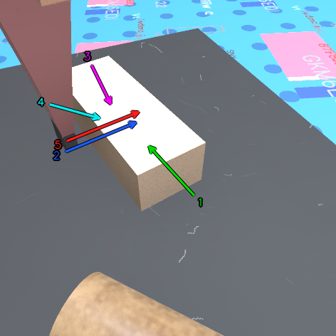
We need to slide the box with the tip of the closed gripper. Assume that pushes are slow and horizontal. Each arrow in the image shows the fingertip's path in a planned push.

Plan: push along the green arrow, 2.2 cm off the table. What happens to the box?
It slides along with almost no turn.
